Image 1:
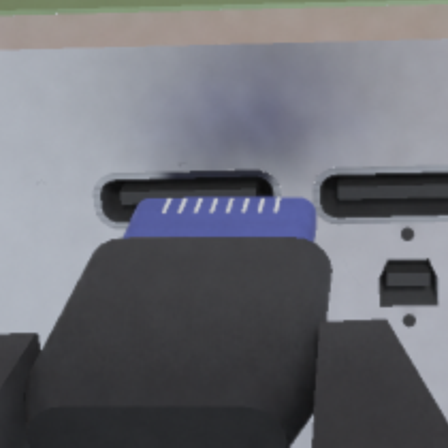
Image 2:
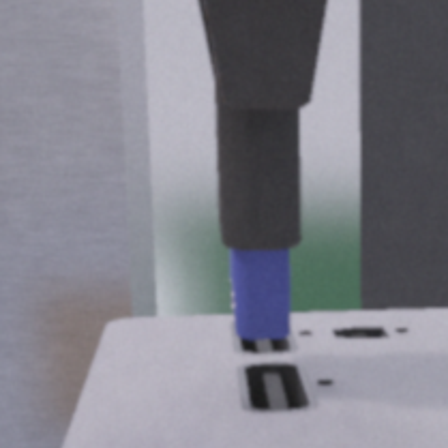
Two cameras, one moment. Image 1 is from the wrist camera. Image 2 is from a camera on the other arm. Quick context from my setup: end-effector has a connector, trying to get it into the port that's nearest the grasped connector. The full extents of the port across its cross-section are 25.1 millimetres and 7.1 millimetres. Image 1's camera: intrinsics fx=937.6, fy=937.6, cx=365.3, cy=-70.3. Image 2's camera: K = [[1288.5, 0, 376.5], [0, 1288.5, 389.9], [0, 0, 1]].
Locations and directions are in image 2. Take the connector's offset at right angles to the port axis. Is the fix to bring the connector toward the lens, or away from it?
Toward the lens, 6.8 mm.
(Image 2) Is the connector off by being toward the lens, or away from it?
Away from the lens, 6.8 mm.
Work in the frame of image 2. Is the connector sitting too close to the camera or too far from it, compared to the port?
Too far
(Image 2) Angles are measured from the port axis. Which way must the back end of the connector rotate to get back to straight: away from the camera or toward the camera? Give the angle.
Away from the camera, 1.7°
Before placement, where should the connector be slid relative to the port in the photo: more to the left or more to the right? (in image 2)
It should be slid more to the right.
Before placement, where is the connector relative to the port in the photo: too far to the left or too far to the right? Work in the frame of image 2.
It's too far to the left.
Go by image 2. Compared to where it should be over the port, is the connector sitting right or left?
left
